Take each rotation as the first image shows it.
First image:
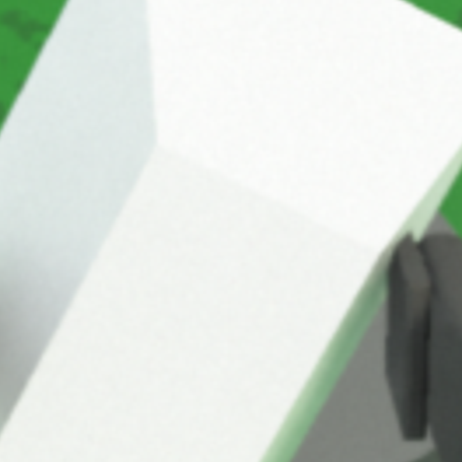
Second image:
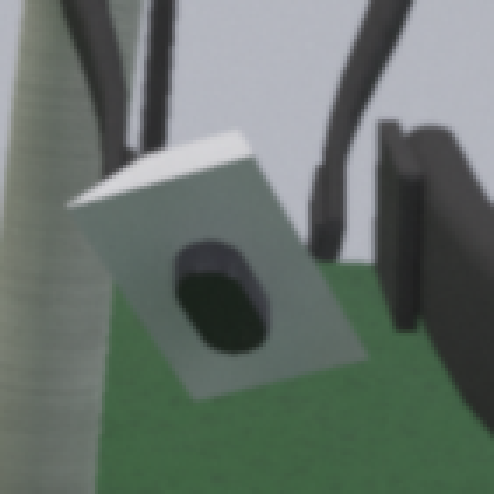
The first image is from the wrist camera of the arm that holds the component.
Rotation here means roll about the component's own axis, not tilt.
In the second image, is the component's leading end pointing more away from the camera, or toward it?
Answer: Toward

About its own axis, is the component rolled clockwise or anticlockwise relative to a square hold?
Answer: Clockwise

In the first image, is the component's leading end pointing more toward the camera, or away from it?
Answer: Away

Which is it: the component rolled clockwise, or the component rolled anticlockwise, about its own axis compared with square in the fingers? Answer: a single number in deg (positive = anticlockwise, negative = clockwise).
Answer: -28
